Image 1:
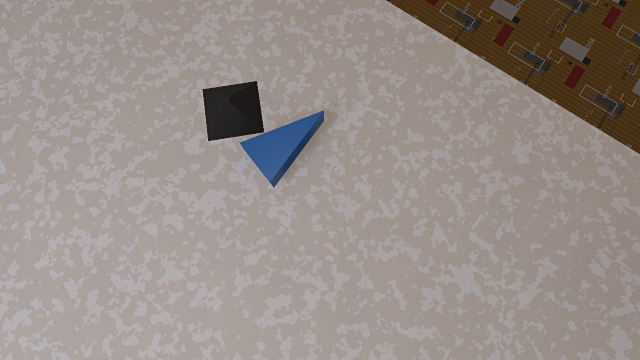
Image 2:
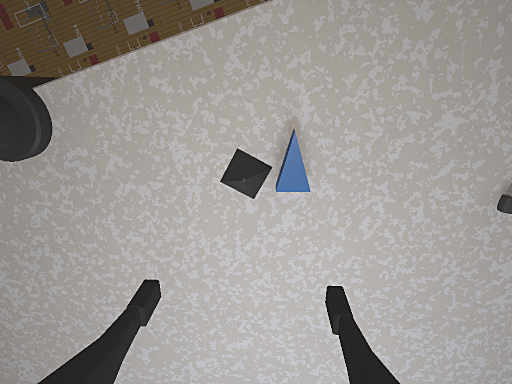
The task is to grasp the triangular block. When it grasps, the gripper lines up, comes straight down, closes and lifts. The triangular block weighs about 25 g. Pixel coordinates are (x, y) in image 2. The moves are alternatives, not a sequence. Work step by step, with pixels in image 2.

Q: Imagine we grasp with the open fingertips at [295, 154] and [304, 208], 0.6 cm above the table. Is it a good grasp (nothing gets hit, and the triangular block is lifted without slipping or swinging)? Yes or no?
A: Way in: a finger hits the triangular block at [292, 153].
Answer: No

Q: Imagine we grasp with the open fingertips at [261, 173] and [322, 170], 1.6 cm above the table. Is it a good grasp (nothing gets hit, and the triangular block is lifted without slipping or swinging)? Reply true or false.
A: Way in: clear.
The fingers overlap it by 0.7 cm from their tips.
Width at the pads: 2.7 cm
Once gripped, the pads press on it about 15° from head-on.
Weight: about 25 g
Center of mass: [293, 169], 0.2 cm horizontally from the middle of where it's gripped
The pads can hold that.
Answer: true
